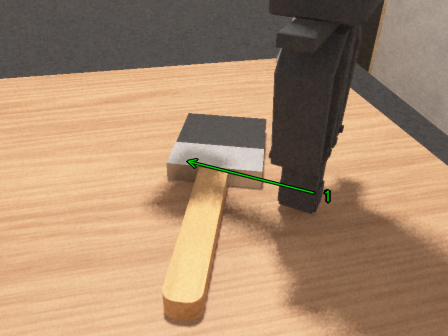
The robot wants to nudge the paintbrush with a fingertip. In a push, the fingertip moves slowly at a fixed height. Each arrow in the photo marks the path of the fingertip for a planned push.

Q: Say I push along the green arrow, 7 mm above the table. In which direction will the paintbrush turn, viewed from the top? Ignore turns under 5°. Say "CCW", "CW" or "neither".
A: CCW
